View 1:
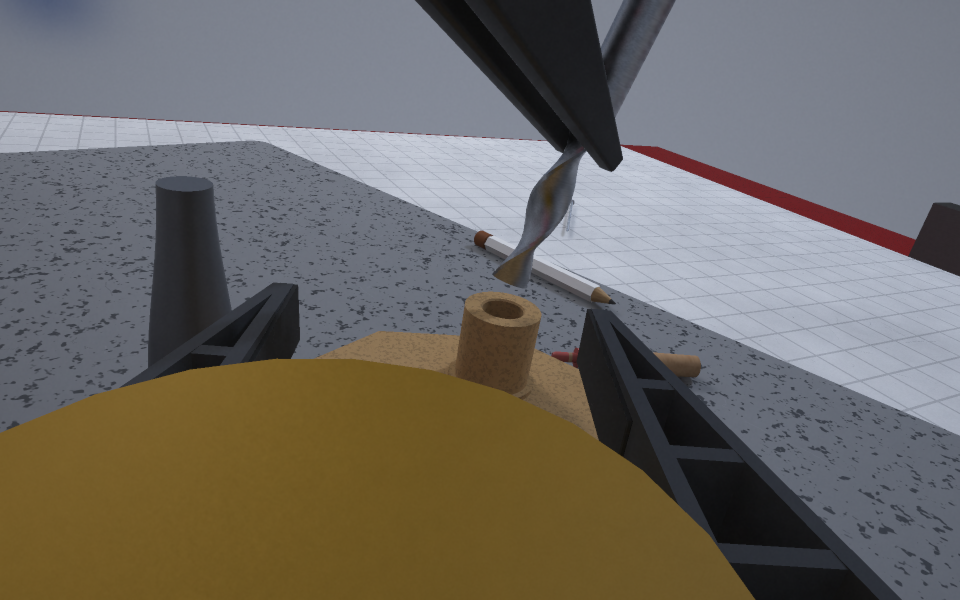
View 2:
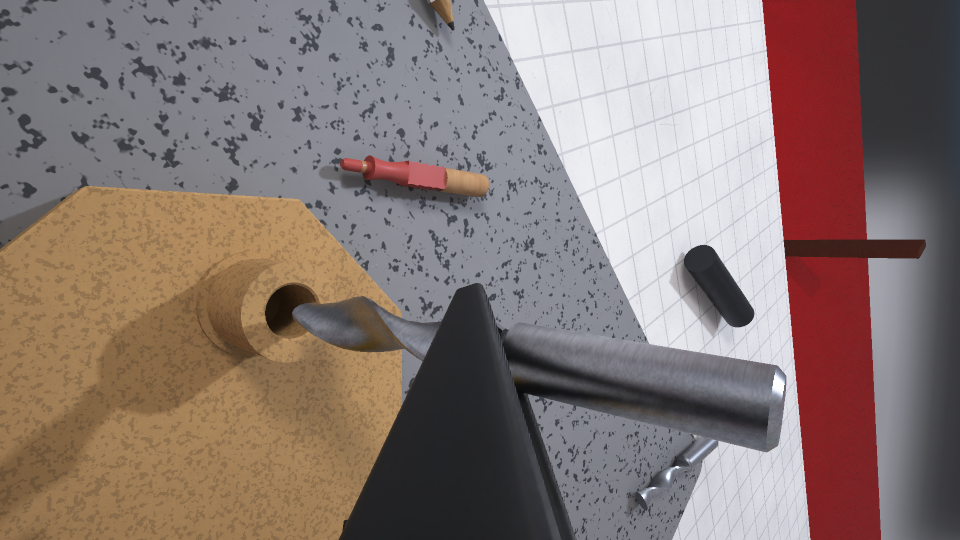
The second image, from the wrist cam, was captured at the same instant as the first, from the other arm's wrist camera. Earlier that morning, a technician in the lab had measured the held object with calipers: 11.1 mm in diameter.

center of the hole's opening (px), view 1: (503, 308)
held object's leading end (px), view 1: (509, 280)
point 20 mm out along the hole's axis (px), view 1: (514, 244)
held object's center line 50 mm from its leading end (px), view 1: (590, 117)
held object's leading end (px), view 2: (313, 314)
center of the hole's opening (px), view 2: (293, 311)
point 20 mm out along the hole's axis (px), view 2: (336, 321)
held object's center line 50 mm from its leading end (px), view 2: (518, 356)
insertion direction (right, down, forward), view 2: [-0.68, -0.04, 0.73]
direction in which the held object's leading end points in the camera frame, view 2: [-0.84, -0.10, 0.54]
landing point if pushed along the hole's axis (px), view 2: (295, 310)
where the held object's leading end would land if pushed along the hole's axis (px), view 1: (504, 308)
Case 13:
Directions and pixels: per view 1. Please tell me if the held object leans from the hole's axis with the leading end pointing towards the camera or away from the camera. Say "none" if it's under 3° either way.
none
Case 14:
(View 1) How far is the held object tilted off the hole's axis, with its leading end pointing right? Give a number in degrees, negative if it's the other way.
-15
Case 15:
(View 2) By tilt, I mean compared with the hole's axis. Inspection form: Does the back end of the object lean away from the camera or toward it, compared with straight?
The back end leans 15° away from the camera.
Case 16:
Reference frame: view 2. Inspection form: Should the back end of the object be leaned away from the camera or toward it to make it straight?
The back end should be leaned 15° toward the camera.
